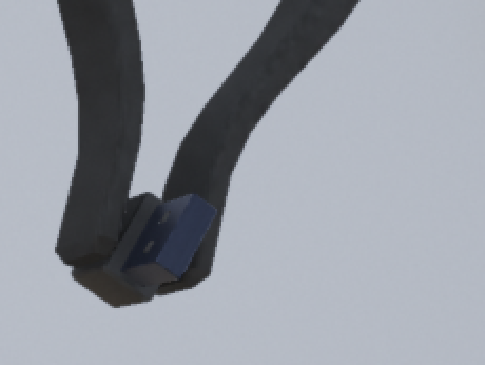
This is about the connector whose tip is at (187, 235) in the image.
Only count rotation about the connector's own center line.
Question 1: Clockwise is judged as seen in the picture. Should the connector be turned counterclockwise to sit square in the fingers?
yes

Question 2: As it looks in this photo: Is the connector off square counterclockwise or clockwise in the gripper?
clockwise
